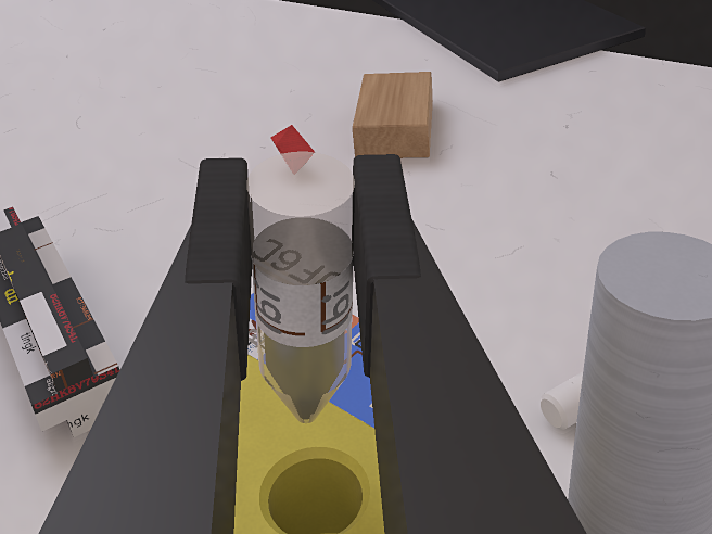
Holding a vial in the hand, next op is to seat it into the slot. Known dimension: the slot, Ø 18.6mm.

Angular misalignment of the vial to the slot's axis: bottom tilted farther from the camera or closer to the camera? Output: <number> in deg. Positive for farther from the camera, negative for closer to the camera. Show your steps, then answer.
If it were straight, the vial would be seen about 43° from end-on
It's seen about 38° from end-on
Its tail end leans 43 - 38 = 5° closer to the camera, so its bottom points farther from the camera
Answer: 5
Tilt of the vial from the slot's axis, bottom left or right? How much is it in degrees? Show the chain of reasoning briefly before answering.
Bottom at (306, 414)
50 mm back along its center line: (301, 216)
If it were straight, that would be at (272, 205)
The difference has a component of 26.7 px right
At about 6.03 px/mm, that's 26.7 / 6.03 = 4.4 mm
Its tail end leans asin(4.4 / 50) = 5° that way, so its bottom points left
Answer: left, 5°
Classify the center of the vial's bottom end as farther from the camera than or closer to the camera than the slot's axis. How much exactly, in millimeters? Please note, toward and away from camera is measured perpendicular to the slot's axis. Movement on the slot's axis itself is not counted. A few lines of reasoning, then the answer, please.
Bottom at (306, 414), slot at (314, 492)
Gap along the axis ≈ 11.7 mm
Pushed straight in, it lands at (312, 455)
Its miss has a component of 36.7 px farther from the camera
Scale that way ≈ 4.16 px/mm
Offset = 36.7 / 4.16 = 8.8 mm
Answer: farther, 8.8 mm
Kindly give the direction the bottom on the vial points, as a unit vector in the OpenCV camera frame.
[0.02, 0.83, 0.56]
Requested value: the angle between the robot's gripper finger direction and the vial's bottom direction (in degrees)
90°
